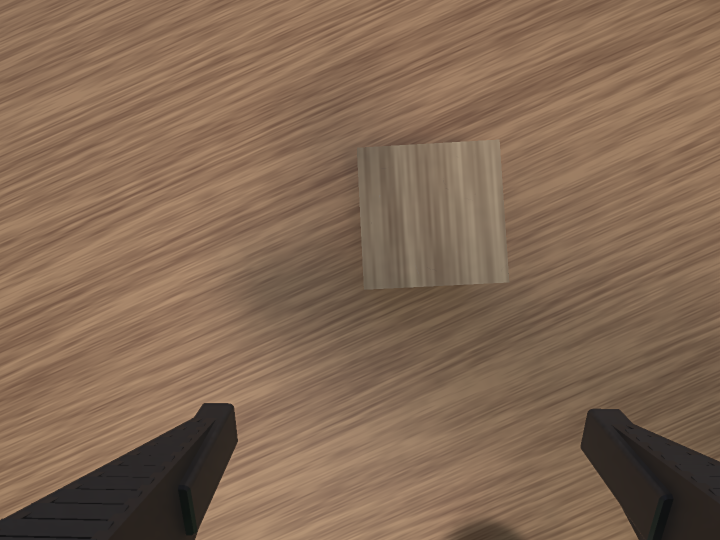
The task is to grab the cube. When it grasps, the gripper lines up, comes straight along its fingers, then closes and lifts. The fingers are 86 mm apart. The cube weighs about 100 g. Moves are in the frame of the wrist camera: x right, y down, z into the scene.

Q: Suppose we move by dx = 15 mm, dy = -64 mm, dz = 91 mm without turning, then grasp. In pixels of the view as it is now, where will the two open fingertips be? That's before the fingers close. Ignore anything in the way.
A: [326, 217] and [504, 218]

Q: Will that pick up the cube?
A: Yes

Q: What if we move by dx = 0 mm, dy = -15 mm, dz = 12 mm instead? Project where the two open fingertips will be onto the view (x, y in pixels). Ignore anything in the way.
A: [250, 352] and [557, 355]

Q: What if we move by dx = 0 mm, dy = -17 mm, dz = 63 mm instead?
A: [284, 321] and [494, 324]

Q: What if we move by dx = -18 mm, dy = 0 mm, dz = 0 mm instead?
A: [163, 423] and [507, 428]

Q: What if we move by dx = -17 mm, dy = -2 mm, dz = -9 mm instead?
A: [150, 429] and [530, 435]
